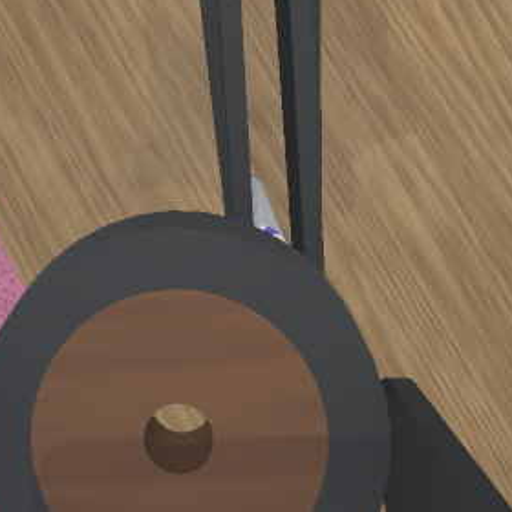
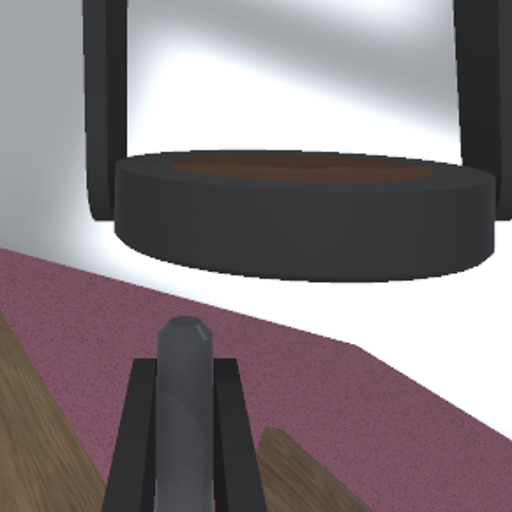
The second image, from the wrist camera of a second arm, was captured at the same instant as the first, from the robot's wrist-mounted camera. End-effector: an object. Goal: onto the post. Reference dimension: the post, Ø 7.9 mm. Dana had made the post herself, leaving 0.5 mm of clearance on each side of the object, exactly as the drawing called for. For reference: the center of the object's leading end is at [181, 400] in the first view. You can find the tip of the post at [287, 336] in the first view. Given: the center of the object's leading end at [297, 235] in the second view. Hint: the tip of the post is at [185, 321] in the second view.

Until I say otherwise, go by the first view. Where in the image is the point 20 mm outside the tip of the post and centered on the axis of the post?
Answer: [305, 400]
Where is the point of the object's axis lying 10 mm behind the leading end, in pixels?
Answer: [178, 439]
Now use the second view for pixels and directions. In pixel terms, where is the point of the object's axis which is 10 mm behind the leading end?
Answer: [298, 165]
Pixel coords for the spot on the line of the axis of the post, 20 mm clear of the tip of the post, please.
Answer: [185, 175]
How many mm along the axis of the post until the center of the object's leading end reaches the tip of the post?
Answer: 11 mm
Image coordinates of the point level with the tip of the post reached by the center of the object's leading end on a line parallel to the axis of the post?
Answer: [297, 313]
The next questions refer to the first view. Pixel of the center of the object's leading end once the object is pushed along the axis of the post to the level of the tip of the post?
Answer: [183, 365]
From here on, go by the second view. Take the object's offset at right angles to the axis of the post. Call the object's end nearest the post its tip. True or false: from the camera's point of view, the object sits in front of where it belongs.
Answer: False
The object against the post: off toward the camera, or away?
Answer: away
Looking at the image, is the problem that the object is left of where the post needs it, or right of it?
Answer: It's right of it.
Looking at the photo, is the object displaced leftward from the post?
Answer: No
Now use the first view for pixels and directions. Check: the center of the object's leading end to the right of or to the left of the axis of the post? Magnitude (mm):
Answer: Left, 16 mm
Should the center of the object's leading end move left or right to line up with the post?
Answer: Right
